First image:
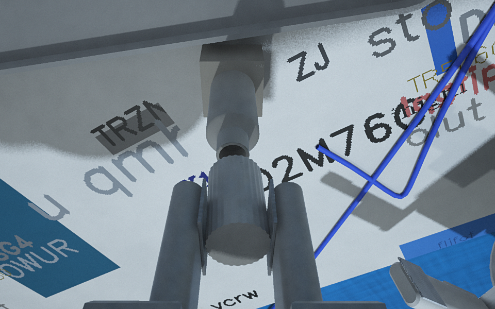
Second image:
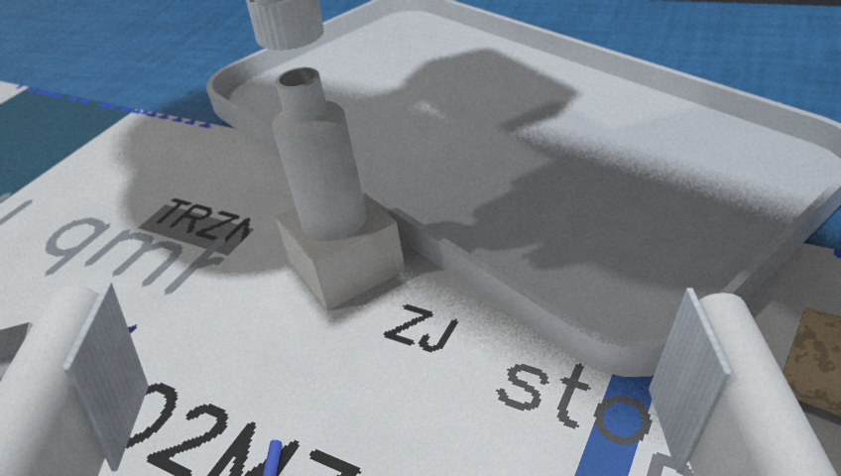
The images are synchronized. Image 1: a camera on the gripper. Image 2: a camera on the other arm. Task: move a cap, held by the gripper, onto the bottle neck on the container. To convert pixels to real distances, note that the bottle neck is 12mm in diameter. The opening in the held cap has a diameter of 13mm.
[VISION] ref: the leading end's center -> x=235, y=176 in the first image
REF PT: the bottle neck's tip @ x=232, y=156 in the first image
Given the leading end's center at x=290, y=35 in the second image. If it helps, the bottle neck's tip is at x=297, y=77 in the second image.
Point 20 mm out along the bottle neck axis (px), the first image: x=232, y=195
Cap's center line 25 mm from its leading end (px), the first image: x=237, y=234
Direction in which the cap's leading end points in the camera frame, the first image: [-0.06, -0.58, 0.81]
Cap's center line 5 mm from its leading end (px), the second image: x=286, y=16
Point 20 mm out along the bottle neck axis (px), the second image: x=278, y=5
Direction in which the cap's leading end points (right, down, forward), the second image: [0.08, 0.75, 0.65]
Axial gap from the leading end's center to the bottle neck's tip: 12 mm
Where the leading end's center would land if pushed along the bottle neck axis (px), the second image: x=301, y=77
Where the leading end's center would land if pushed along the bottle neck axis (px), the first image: x=234, y=154
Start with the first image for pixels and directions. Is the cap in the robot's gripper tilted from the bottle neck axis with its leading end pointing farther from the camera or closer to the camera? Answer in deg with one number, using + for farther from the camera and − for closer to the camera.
+1.8
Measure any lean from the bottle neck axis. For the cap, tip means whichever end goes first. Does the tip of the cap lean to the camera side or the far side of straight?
It leans to the far side, by 1.8°.
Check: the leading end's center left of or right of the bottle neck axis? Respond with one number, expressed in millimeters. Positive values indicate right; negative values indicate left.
+1
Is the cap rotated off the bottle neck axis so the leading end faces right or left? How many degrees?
Left, 1.4°
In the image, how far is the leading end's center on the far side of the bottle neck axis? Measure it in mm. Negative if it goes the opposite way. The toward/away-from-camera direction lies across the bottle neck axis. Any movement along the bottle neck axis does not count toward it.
-1
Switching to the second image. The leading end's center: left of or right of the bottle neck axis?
Right
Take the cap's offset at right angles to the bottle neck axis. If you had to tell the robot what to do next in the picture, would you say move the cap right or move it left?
I'd say move it left.
